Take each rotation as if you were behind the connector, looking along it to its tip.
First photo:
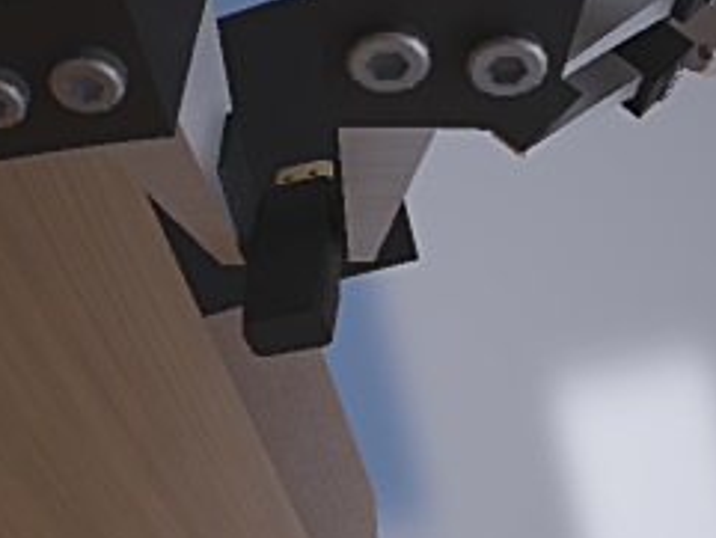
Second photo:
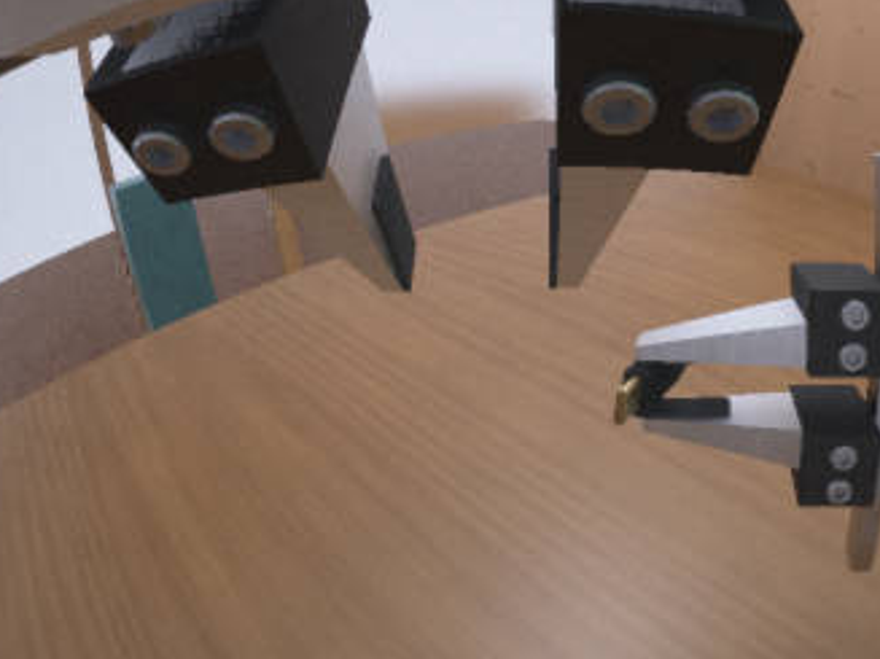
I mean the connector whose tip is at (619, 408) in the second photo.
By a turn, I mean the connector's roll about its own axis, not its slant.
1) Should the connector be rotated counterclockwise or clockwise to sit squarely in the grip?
clockwise
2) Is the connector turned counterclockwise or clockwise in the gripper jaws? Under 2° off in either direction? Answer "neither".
counterclockwise
